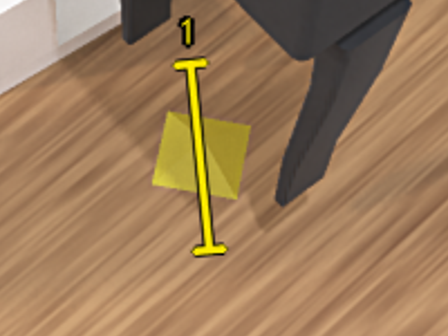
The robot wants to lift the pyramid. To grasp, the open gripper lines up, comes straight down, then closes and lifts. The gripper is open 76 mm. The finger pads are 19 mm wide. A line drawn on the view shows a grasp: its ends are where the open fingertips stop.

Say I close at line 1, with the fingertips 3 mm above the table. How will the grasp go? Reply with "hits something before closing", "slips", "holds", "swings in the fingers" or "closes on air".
slips
